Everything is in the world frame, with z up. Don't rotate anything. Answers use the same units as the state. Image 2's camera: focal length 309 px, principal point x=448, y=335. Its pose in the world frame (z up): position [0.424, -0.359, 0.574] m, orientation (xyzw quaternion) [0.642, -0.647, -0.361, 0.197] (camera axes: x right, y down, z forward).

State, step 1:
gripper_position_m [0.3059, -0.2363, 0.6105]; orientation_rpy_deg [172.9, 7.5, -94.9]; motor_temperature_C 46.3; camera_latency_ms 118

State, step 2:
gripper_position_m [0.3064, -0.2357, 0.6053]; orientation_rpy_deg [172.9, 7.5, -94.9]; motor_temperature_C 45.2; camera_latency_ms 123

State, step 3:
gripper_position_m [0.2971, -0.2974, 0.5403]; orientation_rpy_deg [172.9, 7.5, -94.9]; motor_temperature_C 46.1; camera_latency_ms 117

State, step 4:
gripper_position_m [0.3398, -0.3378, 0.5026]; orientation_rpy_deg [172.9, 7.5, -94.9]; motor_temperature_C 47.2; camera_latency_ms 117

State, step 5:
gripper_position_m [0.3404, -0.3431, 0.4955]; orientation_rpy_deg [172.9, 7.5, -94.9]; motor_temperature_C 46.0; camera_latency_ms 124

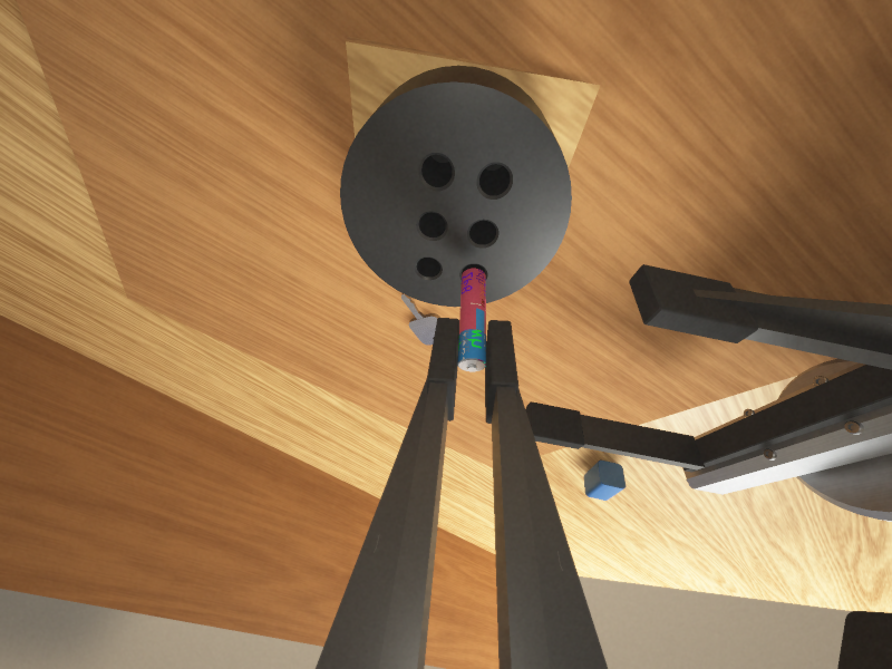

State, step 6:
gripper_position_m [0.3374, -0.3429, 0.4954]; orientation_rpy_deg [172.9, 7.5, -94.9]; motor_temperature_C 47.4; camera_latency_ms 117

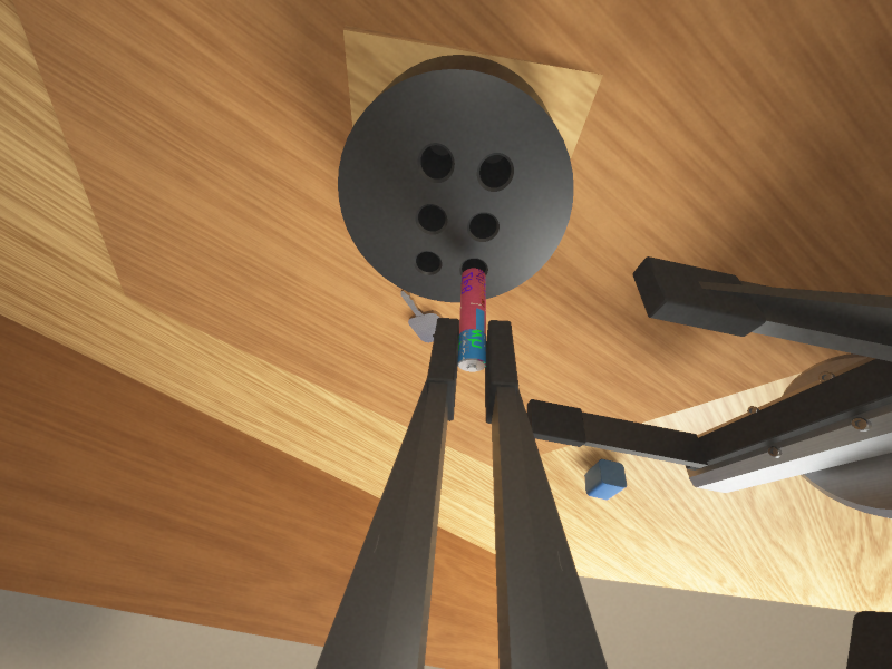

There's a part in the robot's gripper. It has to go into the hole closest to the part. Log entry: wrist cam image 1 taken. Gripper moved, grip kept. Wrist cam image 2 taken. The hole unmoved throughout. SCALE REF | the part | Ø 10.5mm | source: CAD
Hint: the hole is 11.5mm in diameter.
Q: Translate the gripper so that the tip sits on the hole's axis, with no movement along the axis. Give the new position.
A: [0.3332, -0.3426, 0.4953]

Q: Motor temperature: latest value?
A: 47.4 C
